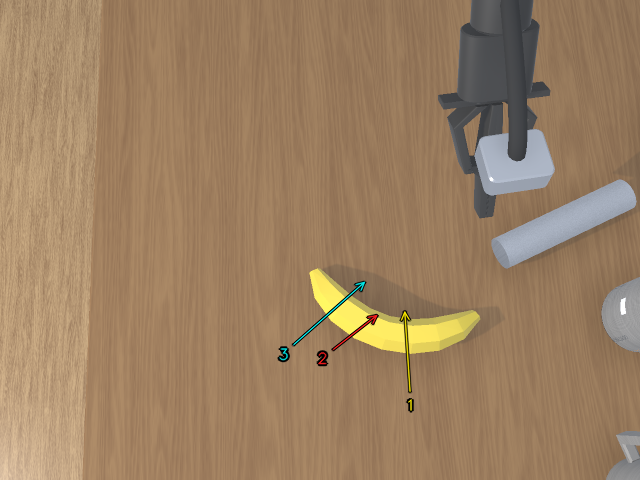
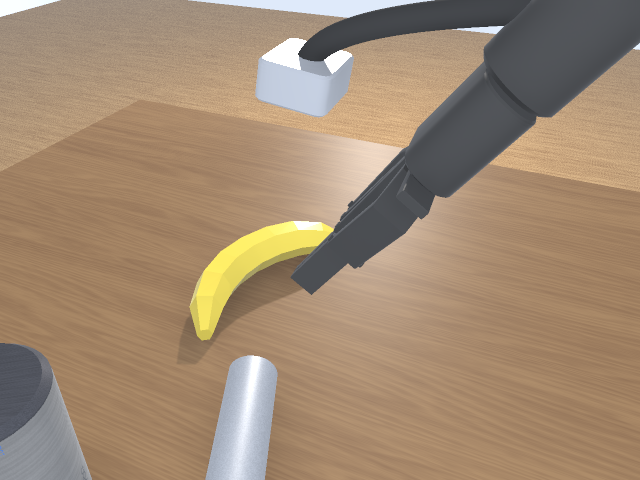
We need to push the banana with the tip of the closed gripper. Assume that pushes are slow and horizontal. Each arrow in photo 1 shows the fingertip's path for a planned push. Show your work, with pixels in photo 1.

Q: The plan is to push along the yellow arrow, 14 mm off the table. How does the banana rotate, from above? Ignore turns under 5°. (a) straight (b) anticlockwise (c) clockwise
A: Center of mass: [388, 322]
Path: [410, 391] to [404, 312]
Looking along the push, its line passes 18 mm right of the center of mass.
Pushing on the right turns it counterclockwise.
Answer: b
